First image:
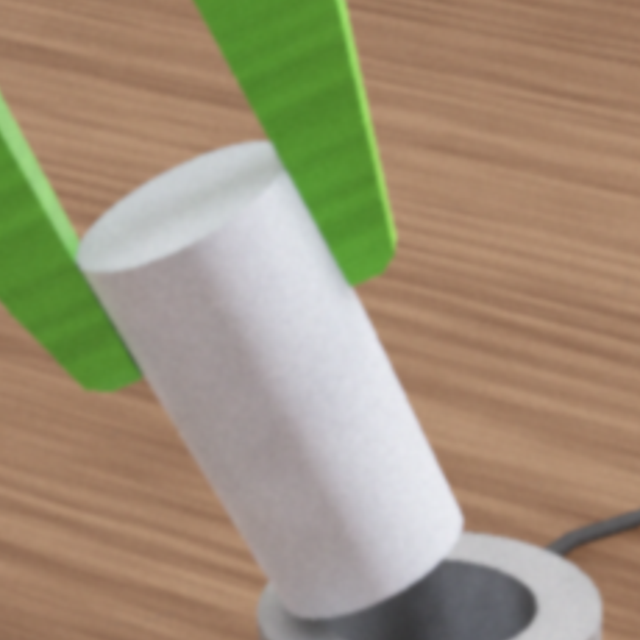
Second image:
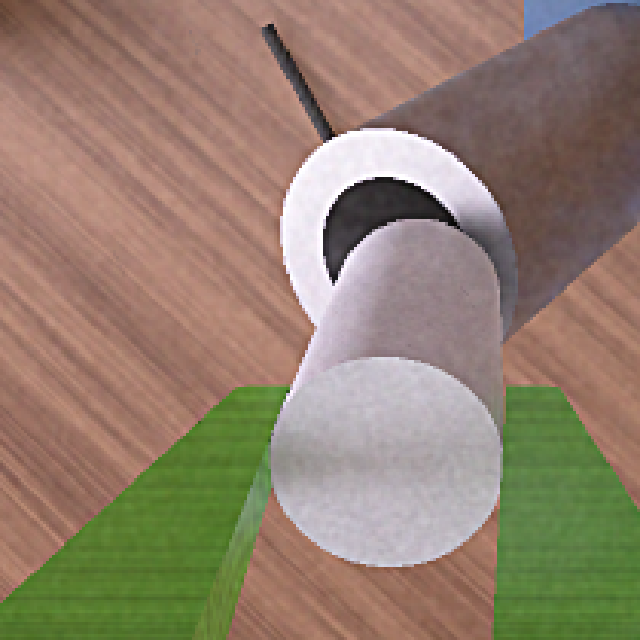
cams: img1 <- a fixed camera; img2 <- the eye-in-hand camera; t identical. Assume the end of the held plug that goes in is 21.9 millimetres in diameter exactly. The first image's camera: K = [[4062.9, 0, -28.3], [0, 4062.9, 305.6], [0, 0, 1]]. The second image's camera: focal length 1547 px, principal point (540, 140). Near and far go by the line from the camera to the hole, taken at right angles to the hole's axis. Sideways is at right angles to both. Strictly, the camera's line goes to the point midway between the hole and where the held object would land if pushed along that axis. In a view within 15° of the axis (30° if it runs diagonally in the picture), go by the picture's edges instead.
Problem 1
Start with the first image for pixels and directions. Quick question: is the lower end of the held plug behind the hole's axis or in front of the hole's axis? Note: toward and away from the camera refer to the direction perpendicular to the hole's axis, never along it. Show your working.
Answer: The first image: tip at (371, 559), hole at (428, 606)
The second image: tip at (419, 294), hole at (395, 258)
Let g be the gap along the axis, d the offset away from the first image's camera, and s the offset to the right in the first image
s ≈ -5.7 mm
In the first image it looks 4.9 mm out along the axis: 0.89 g + 0.46 d = 4.9
In the second image it looks 5.4 mm across the axis (down is positive): 0.79 d - 0.61 s = 5.4
Solving: g = 4.2 mm, d = 2.4 mm
Answer: behind
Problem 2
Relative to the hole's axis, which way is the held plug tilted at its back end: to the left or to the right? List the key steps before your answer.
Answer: Tip at (371, 559)
30 mm back along its center line: (239, 316)
If it were straight, that would be at (364, 288)
The difference has a component of 125.2 px to the left
At about 10.09 px/mm, that's 125.2 / 10.09 = 12.4 mm
Its back end leans asin(12.4 / 30) = 24° that way, so its tip points to the right
Answer: left
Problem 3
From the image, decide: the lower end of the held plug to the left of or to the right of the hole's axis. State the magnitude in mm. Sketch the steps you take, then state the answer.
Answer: Tip at (371, 559), hole at (428, 606)
Gap along the axis ≈ 4.3 mm
Pushed straight in, it lands at (372, 596)
Its miss has a component of 55.8 px to the left
Scale that way ≈ 9.85 px/mm
Offset = 55.8 / 9.85 = 5.7 mm
Answer: left, 5.7 mm
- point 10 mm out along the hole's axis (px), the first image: (426, 518)
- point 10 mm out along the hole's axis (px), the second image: (355, 286)
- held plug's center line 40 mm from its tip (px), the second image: (389, 448)
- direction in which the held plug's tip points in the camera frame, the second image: [0.00, -0.29, 0.96]
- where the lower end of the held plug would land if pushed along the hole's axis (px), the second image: (435, 282)
